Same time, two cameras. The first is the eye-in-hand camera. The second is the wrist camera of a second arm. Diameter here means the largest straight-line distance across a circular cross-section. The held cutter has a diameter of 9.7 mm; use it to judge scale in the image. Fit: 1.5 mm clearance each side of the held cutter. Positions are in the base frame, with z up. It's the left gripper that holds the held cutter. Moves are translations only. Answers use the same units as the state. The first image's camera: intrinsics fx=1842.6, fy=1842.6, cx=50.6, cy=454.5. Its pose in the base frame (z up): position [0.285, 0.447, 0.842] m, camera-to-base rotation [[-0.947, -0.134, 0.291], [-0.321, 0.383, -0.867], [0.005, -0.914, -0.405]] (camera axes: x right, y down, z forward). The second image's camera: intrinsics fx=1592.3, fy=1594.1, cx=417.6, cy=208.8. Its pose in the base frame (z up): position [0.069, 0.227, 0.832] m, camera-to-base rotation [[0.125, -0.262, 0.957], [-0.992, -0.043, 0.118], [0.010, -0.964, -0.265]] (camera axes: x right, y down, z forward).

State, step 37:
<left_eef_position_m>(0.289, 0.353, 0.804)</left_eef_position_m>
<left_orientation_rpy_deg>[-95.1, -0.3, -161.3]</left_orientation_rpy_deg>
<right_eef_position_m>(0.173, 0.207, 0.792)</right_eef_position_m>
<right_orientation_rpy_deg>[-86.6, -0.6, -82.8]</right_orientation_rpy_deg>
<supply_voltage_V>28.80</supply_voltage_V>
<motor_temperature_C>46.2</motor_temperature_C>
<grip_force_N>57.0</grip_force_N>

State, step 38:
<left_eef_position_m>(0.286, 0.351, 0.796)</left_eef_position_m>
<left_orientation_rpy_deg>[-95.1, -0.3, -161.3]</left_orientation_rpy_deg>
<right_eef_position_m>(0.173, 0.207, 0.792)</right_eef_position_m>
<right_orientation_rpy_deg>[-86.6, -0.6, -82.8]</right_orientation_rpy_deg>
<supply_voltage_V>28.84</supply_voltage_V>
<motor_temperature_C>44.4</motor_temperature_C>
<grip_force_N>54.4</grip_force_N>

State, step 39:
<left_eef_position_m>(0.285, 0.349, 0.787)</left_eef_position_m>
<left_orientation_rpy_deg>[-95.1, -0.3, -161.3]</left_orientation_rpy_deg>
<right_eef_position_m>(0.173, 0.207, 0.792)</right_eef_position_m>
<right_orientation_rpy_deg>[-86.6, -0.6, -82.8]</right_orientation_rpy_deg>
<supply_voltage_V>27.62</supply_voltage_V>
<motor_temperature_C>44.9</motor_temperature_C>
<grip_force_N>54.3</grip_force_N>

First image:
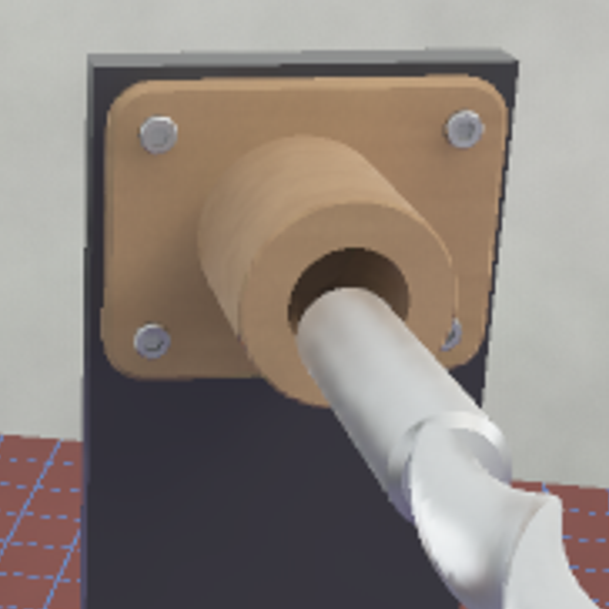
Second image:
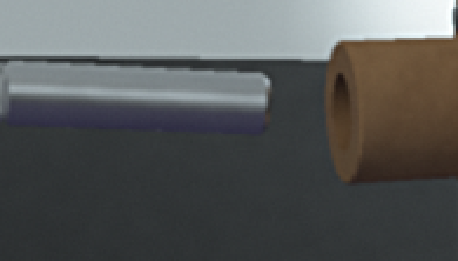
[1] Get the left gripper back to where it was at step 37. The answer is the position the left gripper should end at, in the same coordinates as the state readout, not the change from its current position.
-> (0.289, 0.353, 0.804)
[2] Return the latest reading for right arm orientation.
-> [-86.6, -0.6, -82.8]
